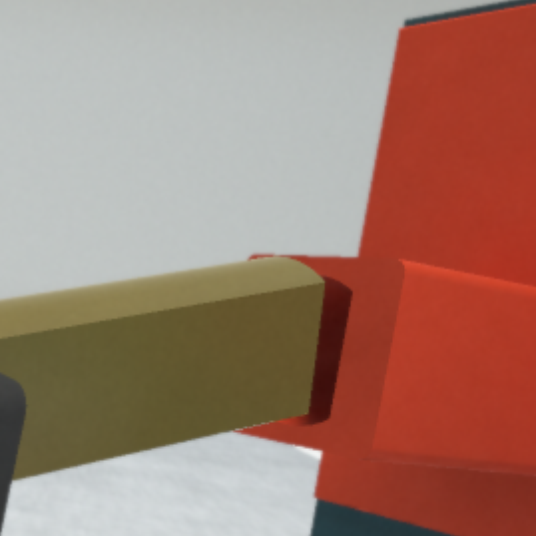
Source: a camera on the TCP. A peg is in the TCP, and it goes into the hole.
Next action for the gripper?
Tilt the peg's rear end 15° toward the top of the picture, pivoting on its leading end. Roll it 9° counterclockwise, as seen from its rear end. Move the peg 1 mm toward the bottom of the picture and 5 mm to the far side. Then guide it straight in.
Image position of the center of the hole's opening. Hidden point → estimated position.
(303, 350)
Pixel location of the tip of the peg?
(283, 336)
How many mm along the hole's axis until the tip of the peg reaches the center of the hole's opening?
8 mm
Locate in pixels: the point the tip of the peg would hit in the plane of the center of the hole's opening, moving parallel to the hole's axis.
(354, 346)
